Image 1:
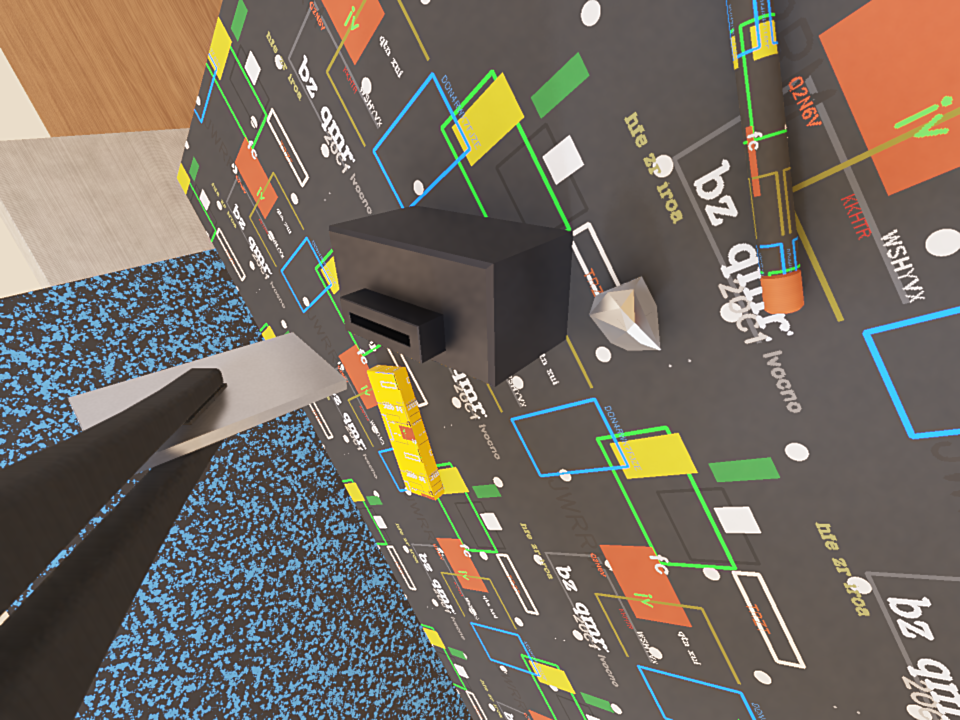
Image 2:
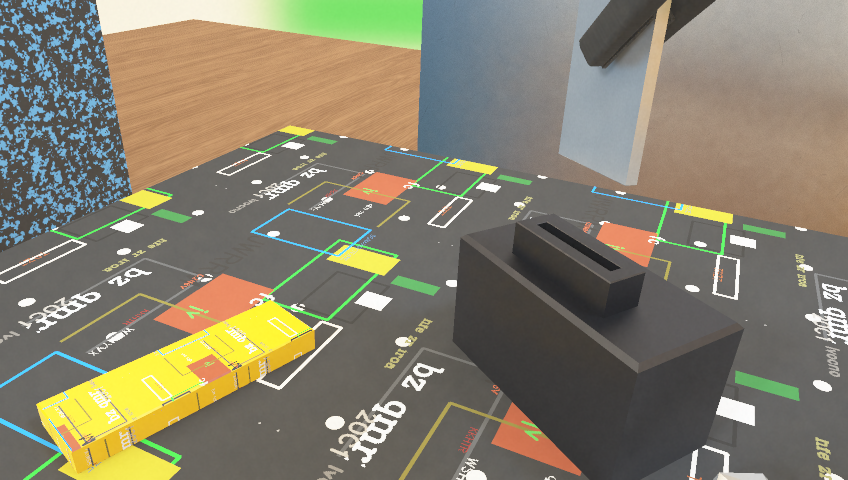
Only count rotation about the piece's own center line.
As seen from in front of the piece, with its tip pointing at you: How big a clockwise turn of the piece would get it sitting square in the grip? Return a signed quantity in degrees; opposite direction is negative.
+9.7
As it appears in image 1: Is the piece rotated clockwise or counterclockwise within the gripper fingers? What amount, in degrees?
9.7° clockwise
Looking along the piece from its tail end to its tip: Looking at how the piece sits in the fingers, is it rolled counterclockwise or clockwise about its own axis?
Clockwise
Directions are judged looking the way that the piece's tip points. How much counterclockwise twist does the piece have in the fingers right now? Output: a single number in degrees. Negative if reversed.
-9.7
